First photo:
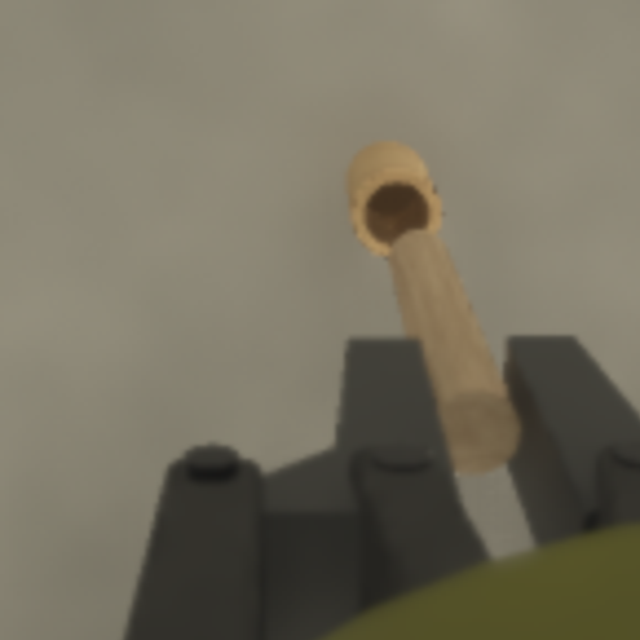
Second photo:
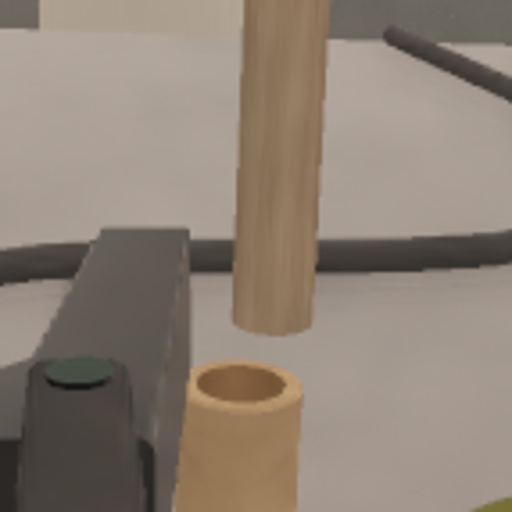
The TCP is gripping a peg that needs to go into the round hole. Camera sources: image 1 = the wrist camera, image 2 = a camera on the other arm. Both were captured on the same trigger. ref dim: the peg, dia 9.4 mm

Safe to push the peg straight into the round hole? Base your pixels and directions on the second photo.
No. Move the peg 3.3 mm to the left and 4.5 mm further from the camera. Then push it straight in.
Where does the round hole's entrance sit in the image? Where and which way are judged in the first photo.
(397, 214)
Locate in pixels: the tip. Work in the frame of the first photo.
(419, 259)
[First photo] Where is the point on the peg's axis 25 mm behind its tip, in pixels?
(433, 304)
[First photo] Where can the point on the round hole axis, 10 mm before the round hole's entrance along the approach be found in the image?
(401, 228)
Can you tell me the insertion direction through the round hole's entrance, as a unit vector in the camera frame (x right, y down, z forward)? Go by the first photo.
[0.00, -0.28, 0.96]
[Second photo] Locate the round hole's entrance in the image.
(241, 383)
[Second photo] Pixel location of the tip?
(272, 320)
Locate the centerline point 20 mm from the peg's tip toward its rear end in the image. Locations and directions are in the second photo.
(279, 153)
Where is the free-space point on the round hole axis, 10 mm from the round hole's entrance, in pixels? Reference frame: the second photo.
(244, 305)
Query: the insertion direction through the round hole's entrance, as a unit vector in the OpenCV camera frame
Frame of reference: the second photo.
[-0.04, 0.95, 0.30]
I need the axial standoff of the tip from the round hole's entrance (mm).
10.2
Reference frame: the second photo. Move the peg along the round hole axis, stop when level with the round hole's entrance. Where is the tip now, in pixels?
(268, 401)
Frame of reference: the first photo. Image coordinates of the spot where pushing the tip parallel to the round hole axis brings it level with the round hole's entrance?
(413, 244)
